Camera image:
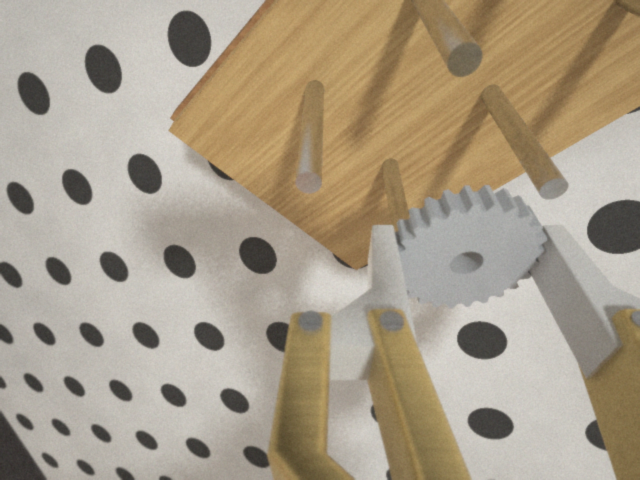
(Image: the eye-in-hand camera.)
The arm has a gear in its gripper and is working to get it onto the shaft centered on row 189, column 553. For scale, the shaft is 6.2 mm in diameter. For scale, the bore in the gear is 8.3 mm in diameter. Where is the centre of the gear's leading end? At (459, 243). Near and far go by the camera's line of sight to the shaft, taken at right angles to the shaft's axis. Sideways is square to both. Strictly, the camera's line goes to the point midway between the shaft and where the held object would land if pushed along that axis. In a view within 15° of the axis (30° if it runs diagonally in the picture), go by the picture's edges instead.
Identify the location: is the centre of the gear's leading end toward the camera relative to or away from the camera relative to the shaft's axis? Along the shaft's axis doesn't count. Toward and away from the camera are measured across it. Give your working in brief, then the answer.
Leading end at (459, 243), shaft at (553, 189)
Gap along the axis ≈ 0.7 mm
Pushed straight on, it lands at (458, 241)
Its miss has a component of 12.3 px away from the camera
Scale that way ≈ 2.79 px/mm
Offset = 12.3 / 2.79 = 4.4 mm
=> Away
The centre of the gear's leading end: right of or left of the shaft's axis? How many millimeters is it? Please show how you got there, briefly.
Leading end at (459, 243), shaft at (553, 189)
Gap along the axis ≈ 0.7 mm
Pushed straight on, it lands at (458, 241)
Its miss has a component of 108.2 px left
Scale that way ≈ 4.4 px/mm
Offset = 108.2 / 4.4 = 24.6 mm
=> 24.6 mm left
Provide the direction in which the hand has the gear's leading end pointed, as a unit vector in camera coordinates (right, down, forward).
[0.00, -0.69, 0.73]
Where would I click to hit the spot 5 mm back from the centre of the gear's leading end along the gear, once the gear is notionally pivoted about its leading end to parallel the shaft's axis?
(463, 256)
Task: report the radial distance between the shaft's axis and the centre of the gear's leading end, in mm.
25.0
